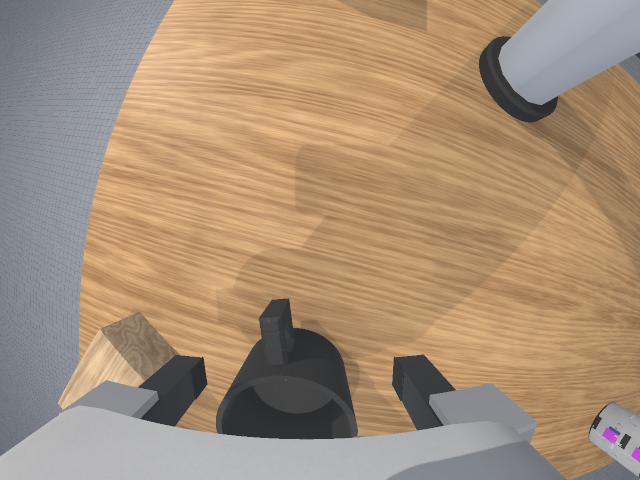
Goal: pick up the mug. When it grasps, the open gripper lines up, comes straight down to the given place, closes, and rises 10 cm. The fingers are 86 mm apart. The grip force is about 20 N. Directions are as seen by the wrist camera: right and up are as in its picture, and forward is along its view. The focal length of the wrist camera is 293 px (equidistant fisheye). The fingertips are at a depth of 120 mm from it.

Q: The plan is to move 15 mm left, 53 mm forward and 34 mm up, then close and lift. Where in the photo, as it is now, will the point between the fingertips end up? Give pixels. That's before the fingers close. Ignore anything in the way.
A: (278, 283)

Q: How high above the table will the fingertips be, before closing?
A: 43 mm

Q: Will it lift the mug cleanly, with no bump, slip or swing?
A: No

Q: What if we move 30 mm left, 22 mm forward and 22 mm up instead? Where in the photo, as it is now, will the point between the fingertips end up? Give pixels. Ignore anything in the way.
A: (241, 315)

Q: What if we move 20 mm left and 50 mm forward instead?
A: (270, 338)

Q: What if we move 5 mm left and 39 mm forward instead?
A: (292, 345)
